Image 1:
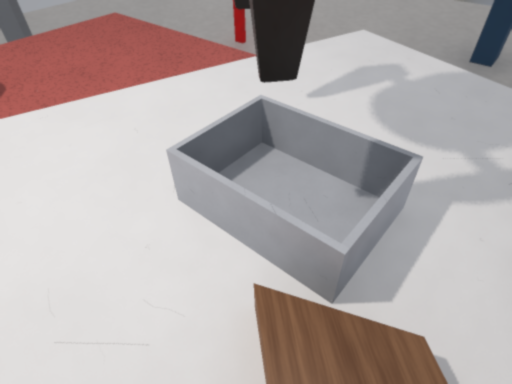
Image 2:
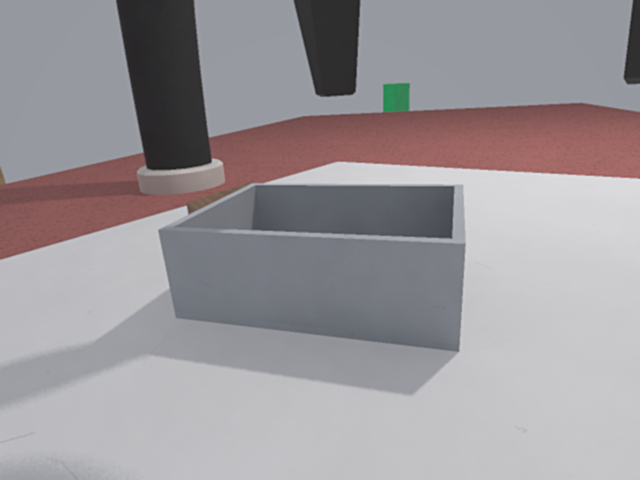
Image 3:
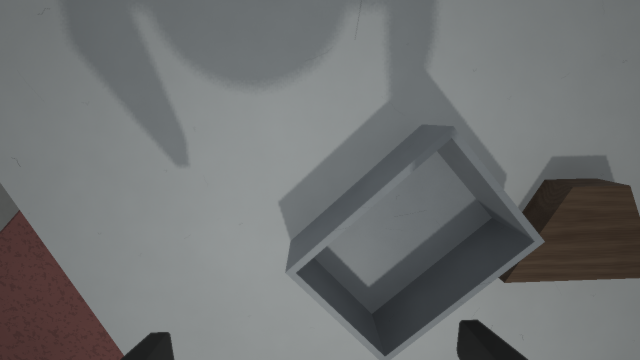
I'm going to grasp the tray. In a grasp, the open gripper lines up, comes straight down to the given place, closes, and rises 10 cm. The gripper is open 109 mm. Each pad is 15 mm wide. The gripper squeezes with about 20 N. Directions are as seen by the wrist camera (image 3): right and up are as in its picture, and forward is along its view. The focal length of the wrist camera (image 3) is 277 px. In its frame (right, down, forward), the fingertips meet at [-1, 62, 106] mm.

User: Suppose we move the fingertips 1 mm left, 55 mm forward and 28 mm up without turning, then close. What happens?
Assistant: It's held firmly, and lifts cleanly.

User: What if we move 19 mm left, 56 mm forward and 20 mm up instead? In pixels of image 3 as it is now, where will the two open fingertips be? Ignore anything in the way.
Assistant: [190, 255] and [377, 249]

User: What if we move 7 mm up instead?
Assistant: [172, 329] and [457, 317]

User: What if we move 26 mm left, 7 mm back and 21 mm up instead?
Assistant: [87, 299] and [394, 287]

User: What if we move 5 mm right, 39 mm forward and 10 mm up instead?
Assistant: [222, 283] and [430, 276]
